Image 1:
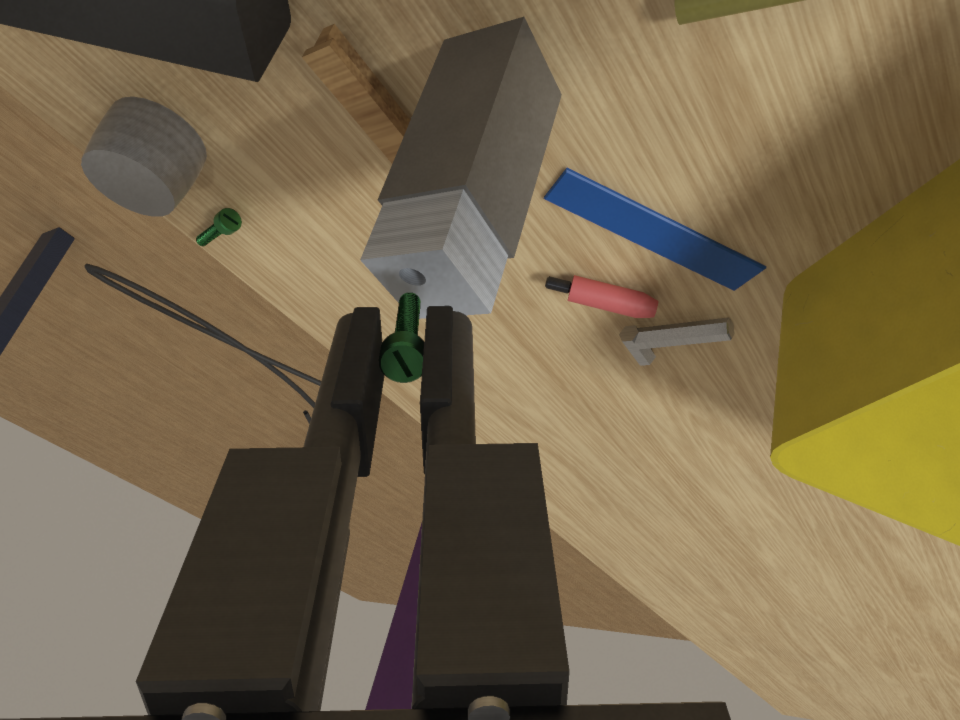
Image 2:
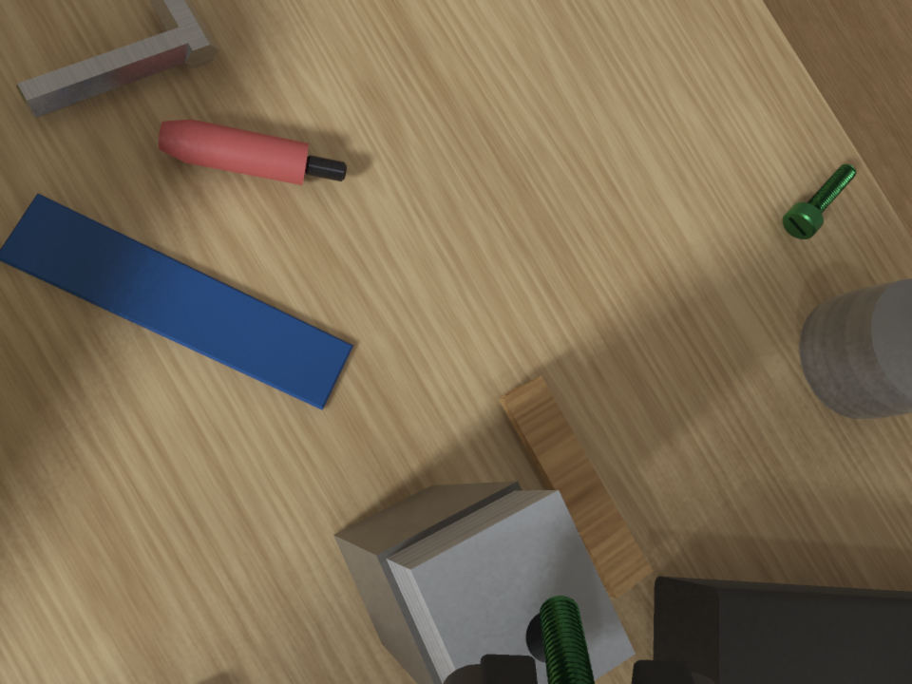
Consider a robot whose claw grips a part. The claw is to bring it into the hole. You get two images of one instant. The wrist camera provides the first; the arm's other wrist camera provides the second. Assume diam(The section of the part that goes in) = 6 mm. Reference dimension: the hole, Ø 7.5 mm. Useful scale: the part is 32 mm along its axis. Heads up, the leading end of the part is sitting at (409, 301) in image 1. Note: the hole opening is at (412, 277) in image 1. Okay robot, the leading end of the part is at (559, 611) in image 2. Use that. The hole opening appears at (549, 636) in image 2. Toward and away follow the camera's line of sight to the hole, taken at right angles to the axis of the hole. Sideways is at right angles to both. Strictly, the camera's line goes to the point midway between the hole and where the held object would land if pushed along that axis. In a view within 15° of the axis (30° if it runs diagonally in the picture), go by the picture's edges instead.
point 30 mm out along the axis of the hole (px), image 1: (377, 372)
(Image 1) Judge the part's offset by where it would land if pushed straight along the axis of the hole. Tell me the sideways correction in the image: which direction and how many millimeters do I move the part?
Left, 2 mm
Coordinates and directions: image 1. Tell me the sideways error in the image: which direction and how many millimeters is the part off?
Right, 2 mm
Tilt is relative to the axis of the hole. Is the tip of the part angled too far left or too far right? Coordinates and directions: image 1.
Too far left
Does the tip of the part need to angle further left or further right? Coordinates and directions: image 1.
Further right
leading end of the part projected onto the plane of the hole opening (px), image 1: (415, 286)
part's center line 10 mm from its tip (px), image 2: (567, 660)
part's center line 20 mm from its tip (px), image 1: (405, 338)
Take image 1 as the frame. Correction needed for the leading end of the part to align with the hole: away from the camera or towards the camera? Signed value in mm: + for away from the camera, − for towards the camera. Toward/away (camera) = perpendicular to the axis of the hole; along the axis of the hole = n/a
-4
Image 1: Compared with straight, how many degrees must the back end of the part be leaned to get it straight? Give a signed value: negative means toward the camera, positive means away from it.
+32°
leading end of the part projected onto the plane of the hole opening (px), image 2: (546, 606)
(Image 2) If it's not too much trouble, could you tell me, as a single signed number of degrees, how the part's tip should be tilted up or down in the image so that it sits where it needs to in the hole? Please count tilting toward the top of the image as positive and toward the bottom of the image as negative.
-33°
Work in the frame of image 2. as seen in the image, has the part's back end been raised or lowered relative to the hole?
it's been lowered.
